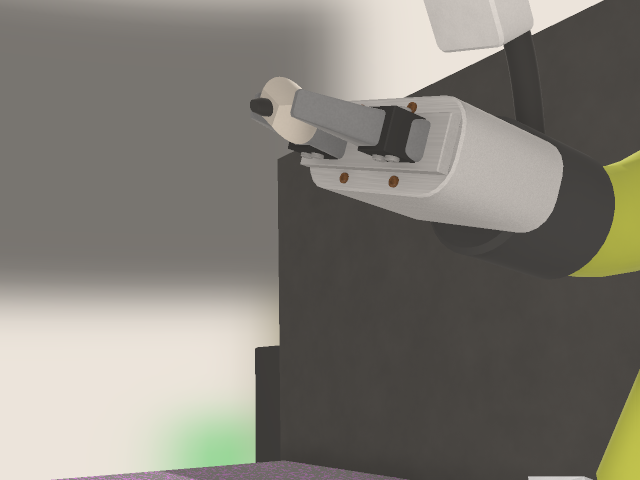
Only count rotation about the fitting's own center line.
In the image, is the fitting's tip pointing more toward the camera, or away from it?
toward

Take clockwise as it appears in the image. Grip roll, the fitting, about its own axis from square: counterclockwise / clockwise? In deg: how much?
29° clockwise

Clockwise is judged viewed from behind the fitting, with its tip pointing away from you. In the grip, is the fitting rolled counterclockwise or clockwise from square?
counterclockwise
